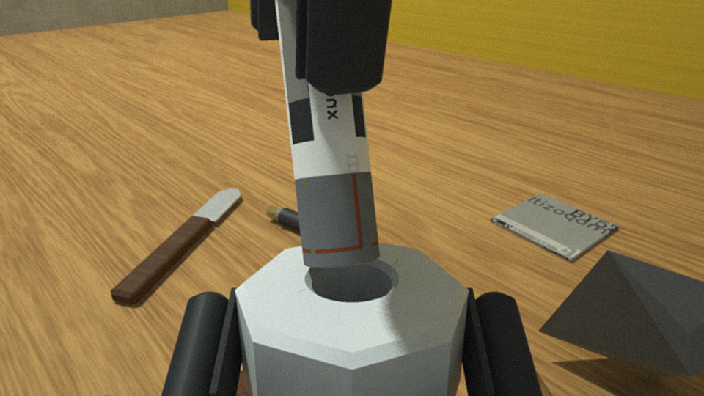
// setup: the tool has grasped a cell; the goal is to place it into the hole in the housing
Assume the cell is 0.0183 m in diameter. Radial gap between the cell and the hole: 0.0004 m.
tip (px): (342,261)
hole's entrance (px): (351,276)
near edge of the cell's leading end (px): (340,267)
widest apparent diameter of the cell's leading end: 77 px
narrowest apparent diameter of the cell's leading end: 12 px
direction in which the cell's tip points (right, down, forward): [0.11, 0.99, 0.02]
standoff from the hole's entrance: 2.9 mm
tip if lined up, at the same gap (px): (351,265)
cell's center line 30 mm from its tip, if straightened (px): (341,137)
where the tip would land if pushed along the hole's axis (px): (342,271)
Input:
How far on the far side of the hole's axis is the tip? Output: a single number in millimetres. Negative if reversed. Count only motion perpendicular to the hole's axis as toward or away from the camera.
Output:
+2.4
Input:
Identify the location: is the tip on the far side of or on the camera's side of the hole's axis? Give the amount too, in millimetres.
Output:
far side, 2.4 mm
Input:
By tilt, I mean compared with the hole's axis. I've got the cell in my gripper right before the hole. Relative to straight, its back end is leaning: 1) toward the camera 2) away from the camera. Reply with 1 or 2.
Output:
2
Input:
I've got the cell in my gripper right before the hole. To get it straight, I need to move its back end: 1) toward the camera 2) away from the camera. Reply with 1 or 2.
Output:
1
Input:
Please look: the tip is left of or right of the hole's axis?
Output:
left
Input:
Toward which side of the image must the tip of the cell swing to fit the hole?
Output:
Left
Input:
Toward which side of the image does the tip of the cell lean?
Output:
Right
